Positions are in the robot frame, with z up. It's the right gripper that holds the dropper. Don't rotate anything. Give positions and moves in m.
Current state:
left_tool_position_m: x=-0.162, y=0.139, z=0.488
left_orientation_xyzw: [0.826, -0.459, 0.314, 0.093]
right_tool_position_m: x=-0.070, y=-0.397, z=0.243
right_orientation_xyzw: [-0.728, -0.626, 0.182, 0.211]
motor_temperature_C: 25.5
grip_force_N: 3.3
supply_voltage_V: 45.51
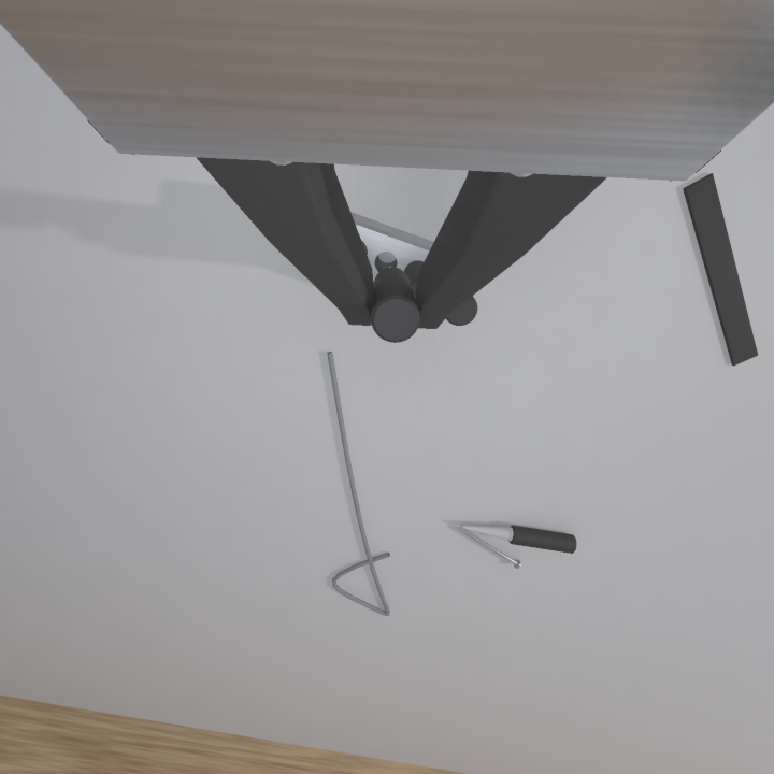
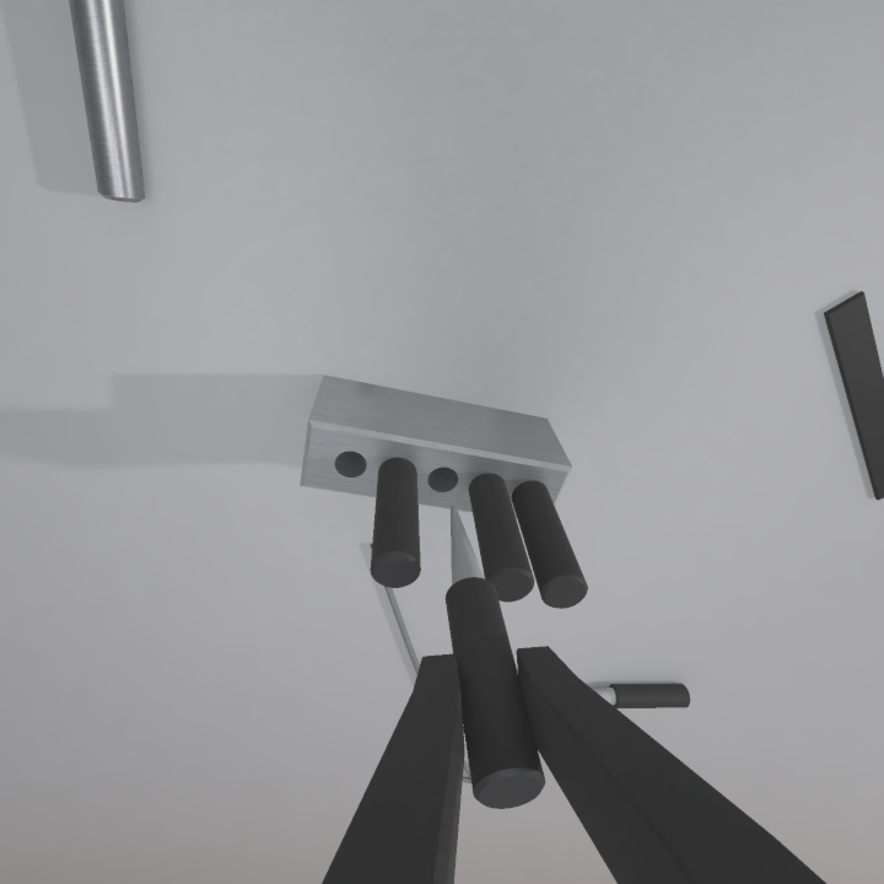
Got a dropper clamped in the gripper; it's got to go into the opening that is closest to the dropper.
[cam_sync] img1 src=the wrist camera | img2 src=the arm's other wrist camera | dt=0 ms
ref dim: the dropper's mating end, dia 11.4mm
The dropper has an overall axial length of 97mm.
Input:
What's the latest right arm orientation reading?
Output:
[-0.728, -0.626, 0.182, 0.211]

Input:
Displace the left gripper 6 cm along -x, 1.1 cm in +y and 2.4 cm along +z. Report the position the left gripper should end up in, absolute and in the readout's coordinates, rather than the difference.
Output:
x=-0.222, y=0.150, z=0.512

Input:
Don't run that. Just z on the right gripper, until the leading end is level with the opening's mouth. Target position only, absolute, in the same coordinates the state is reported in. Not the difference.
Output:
x=-0.070, y=-0.397, z=0.224
